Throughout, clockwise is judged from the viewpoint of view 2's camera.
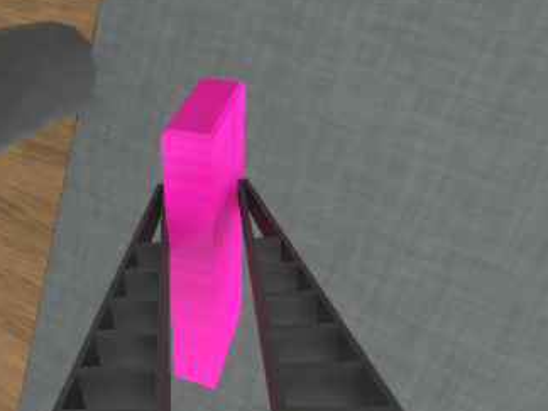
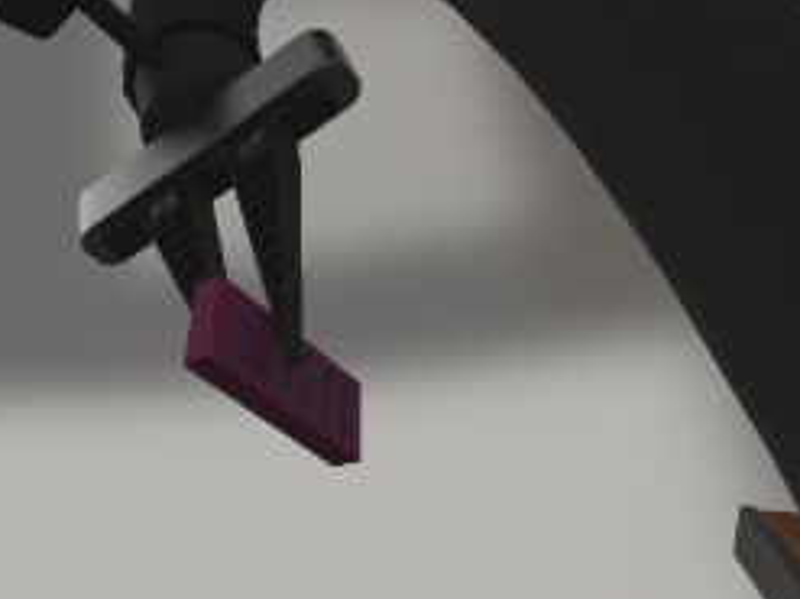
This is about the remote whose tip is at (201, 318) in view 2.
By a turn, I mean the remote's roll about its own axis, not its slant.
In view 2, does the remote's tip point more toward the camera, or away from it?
toward
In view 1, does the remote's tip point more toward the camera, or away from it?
toward
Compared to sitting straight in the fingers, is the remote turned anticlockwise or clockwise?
clockwise
